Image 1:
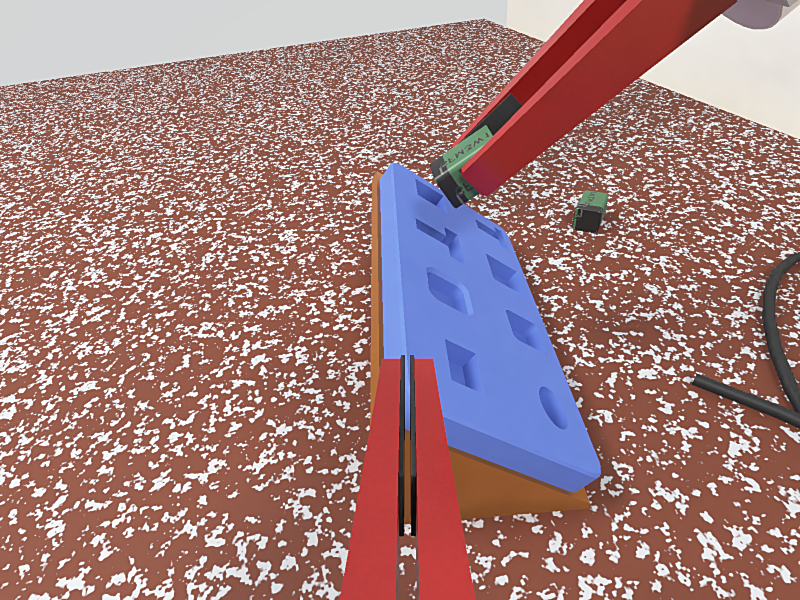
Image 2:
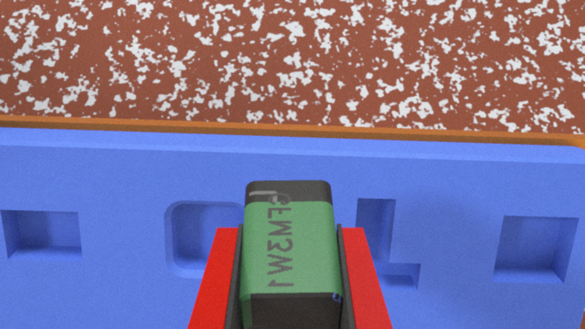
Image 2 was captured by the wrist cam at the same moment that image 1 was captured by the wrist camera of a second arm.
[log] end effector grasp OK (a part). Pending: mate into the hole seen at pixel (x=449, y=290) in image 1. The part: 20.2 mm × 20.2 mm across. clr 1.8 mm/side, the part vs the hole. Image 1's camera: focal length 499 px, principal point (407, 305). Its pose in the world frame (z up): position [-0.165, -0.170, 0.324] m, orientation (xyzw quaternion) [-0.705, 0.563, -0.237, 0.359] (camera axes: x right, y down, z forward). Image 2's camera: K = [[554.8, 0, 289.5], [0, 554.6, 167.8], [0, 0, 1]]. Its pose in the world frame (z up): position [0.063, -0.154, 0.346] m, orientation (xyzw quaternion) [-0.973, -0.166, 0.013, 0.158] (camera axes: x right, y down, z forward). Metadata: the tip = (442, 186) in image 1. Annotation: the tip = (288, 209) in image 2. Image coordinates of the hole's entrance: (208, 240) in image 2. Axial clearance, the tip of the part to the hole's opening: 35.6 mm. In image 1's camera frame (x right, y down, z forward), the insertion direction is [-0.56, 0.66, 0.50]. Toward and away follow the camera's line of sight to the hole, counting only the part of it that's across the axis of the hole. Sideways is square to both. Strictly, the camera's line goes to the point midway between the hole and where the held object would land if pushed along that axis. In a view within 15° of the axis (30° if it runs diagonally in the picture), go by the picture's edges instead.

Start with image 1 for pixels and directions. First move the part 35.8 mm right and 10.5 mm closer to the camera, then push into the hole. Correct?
No. Tilt the part's back end 18.2 degrees left and 10.6 degrees closer to the camera, pivoting on its tip. Turn it 2.1 degrees clockwise, as seen from its back end. Then make that move, and push it straight in.
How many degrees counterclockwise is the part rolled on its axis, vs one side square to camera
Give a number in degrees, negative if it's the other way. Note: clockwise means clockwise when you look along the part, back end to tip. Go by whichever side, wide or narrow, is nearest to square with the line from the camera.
26.8
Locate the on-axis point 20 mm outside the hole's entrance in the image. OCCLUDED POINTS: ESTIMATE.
(474, 262)
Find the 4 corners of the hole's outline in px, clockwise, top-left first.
(428, 266), (464, 286), (471, 315), (432, 295)
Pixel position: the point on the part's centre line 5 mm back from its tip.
(450, 180)
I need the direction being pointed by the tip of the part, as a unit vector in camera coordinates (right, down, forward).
[-0.82, 0.49, 0.30]
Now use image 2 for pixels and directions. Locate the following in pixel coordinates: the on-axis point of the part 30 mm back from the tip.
(290, 313)
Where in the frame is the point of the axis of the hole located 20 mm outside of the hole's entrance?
(199, 273)
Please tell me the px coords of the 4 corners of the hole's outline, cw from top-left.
(169, 205), (245, 208), (245, 274), (172, 272)
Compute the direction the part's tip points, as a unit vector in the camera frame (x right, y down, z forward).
[-0.02, -0.66, 0.75]
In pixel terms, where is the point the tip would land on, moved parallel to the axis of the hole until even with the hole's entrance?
(287, 160)
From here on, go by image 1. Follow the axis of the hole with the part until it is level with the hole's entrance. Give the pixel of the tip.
(401, 239)
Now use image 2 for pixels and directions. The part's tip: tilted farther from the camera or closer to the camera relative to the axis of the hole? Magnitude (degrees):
Closer, 20.5 degrees
